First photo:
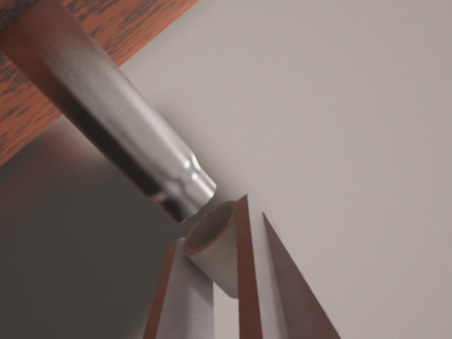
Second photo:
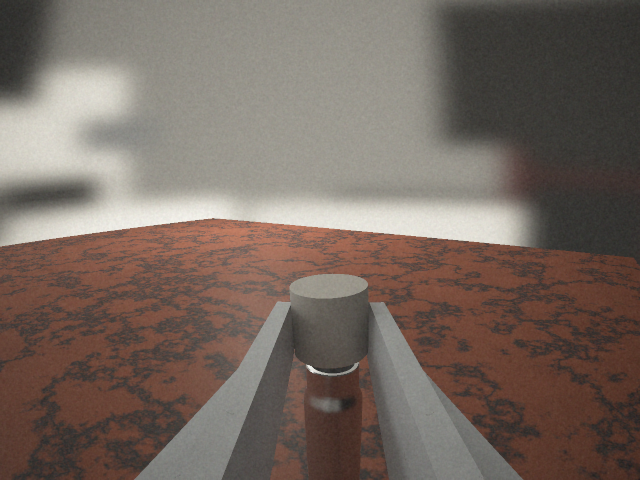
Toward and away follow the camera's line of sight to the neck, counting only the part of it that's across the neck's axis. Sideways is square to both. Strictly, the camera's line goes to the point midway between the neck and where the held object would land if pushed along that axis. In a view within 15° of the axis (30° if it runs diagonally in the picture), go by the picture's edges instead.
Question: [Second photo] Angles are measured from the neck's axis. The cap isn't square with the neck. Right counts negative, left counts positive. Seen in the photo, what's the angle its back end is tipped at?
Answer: 2°
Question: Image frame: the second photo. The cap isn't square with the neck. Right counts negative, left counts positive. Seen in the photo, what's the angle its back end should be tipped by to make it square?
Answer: -2°
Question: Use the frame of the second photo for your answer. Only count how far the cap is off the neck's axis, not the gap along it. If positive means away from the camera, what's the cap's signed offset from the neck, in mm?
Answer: -5.9 mm
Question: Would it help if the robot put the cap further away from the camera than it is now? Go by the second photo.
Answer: Yes
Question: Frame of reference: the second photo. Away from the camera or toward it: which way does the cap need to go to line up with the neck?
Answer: away
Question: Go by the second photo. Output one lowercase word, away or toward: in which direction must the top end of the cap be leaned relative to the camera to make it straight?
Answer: away
